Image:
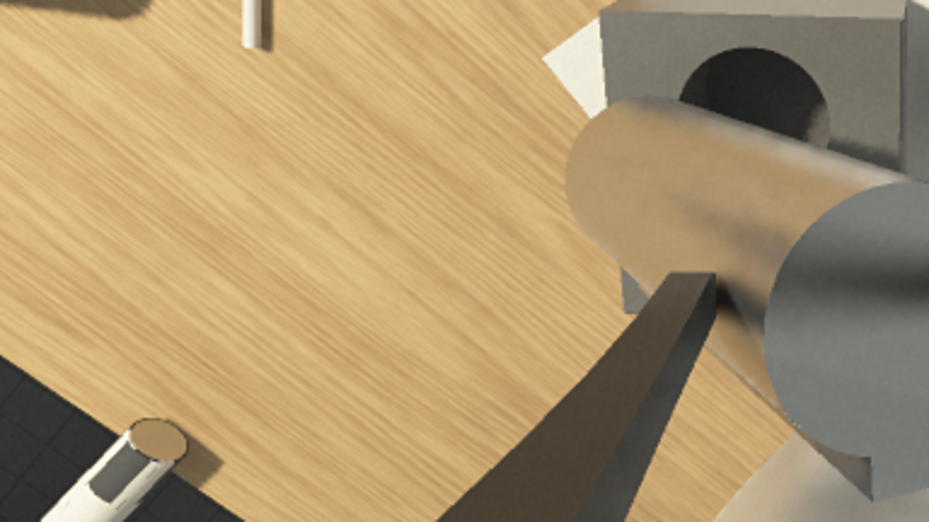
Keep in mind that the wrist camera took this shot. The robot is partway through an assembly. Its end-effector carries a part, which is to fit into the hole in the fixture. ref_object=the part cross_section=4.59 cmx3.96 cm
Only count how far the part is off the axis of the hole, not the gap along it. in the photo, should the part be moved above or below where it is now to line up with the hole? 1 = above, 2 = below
1

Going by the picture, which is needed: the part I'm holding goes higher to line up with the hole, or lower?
higher

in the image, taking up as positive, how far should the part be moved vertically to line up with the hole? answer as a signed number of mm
+5.3 mm

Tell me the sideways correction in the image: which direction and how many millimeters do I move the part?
Right, 19.3 mm

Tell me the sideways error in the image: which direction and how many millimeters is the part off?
Left, 19.3 mm

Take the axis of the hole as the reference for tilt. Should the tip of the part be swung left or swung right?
It should be swung right.

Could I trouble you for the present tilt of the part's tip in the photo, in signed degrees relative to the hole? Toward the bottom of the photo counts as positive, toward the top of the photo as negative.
+6°

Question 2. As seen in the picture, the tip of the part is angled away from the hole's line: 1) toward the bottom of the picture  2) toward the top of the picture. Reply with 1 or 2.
1
